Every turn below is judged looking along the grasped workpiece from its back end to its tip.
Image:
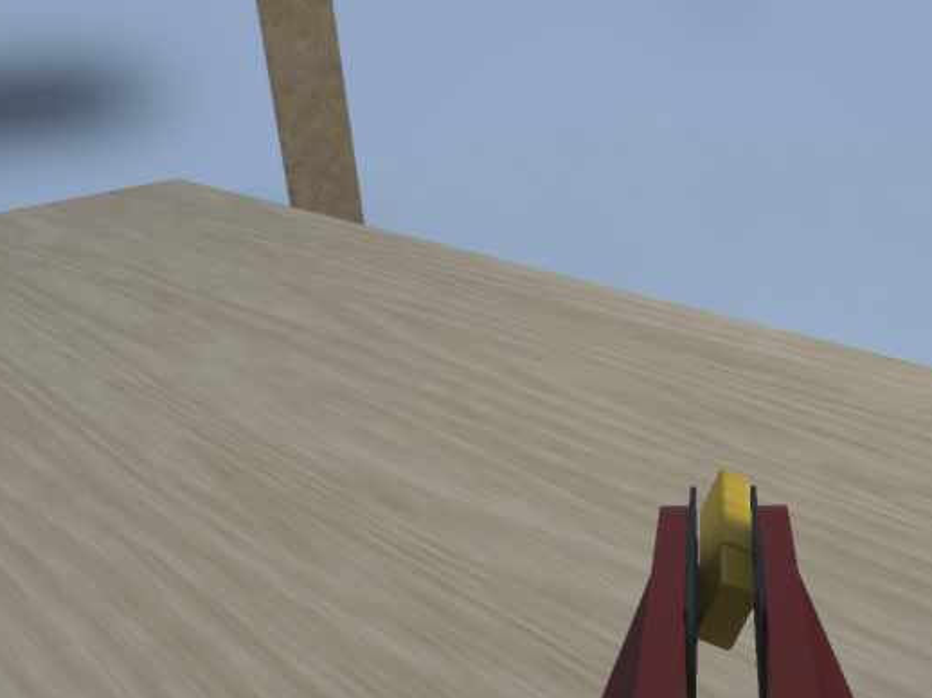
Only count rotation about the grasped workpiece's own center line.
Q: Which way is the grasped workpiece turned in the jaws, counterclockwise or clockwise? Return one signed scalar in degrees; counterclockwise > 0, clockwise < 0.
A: -25
